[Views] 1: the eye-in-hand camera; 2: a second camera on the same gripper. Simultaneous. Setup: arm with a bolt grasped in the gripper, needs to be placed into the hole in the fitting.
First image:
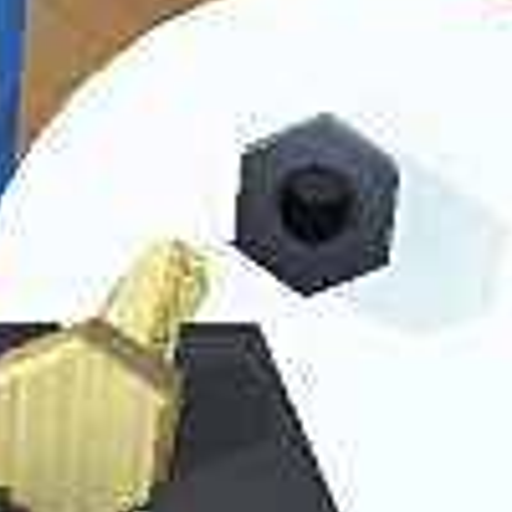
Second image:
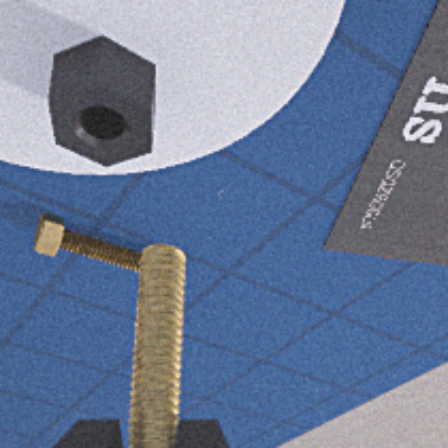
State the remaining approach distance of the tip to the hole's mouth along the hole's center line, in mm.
22.8 mm
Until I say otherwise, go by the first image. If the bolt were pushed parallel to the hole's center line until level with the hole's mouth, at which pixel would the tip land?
(201, 225)
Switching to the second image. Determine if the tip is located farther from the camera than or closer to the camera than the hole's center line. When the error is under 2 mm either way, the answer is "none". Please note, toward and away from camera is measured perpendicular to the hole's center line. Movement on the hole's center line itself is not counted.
Closer
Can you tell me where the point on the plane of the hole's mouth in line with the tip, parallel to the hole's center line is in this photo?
(171, 121)
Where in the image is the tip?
(163, 256)
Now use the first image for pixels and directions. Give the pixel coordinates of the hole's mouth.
(315, 211)
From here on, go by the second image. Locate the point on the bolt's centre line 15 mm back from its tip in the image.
(157, 358)
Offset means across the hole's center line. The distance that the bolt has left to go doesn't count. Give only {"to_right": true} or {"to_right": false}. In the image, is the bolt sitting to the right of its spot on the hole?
{"to_right": true}
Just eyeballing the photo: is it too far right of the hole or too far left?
It's too far right.
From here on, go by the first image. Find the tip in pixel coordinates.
(171, 276)
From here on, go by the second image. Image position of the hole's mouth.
(102, 128)
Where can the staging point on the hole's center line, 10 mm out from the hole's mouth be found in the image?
(96, 184)
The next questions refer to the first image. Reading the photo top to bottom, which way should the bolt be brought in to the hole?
Toward the top
